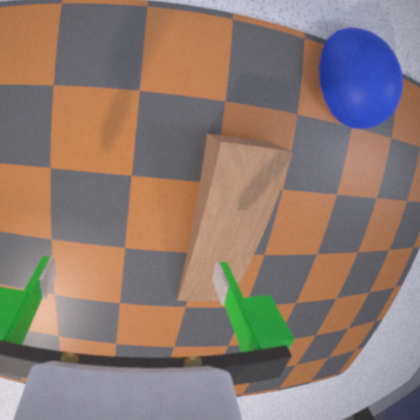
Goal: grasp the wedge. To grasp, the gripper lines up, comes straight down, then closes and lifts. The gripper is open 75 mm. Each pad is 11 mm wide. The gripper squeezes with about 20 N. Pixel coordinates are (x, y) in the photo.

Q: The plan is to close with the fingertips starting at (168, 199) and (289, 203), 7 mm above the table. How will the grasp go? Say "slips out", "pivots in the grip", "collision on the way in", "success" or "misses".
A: success
